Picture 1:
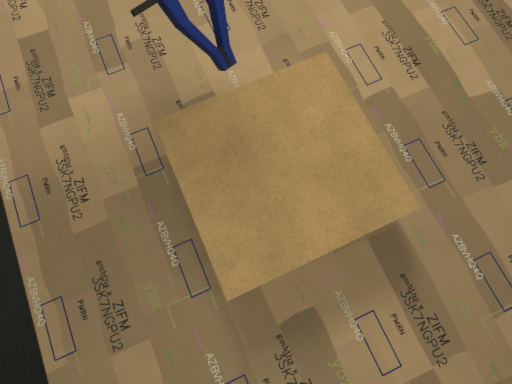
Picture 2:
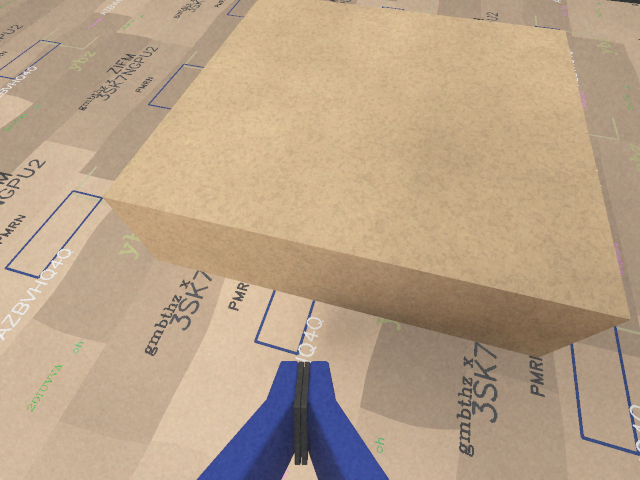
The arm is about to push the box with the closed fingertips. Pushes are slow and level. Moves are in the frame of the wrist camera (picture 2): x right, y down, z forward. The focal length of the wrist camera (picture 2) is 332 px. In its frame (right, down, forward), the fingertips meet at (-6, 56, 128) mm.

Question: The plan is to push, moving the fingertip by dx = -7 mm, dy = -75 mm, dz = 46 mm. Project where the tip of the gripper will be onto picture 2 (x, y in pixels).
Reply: (296, 205)

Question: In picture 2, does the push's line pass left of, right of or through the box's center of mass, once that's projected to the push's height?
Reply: Left of it

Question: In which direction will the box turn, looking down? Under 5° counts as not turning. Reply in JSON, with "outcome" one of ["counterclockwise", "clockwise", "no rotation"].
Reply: {"outcome": "clockwise"}
